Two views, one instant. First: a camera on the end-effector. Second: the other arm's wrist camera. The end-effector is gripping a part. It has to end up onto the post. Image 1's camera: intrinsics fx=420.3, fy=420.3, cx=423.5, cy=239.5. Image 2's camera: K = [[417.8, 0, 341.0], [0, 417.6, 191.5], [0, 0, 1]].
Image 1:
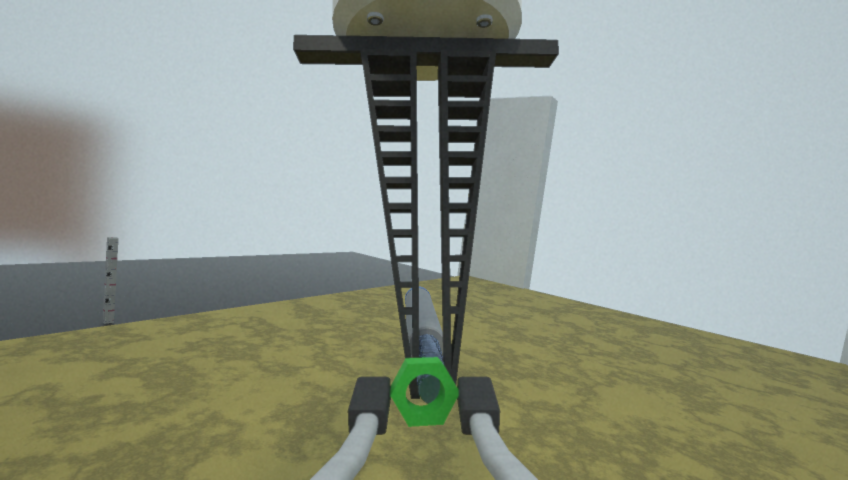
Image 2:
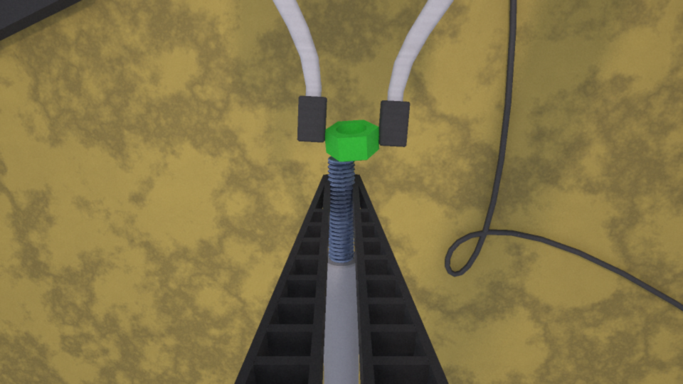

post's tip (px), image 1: (434, 389)
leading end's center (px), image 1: (421, 386)
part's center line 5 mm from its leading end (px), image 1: (424, 390)
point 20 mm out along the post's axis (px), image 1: (441, 424)
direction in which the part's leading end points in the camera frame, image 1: [-0.12, 0.10, 0.99]
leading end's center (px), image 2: (352, 151)
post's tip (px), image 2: (341, 157)
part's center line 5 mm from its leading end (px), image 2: (351, 138)
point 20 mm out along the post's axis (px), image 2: (341, 100)
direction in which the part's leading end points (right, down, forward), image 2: [0.07, 0.87, 0.49]
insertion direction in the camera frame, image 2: [0.00, 0.94, 0.34]
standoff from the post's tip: 2.9 mm
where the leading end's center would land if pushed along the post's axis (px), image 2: (352, 159)
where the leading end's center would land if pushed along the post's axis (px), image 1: (421, 382)

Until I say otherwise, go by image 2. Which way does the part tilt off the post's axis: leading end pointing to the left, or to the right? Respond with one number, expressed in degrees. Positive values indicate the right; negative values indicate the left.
+3.8

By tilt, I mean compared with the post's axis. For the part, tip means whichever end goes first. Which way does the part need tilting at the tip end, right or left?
Left

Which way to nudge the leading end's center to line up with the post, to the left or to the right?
left

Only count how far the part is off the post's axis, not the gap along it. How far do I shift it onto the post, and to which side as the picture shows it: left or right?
4.0 mm to the left

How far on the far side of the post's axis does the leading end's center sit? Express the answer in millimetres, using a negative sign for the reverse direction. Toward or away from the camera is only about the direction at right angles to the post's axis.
-2.3

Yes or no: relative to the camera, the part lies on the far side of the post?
No

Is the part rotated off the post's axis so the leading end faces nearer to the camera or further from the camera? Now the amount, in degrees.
further, 9.6°

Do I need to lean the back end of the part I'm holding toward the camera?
No.
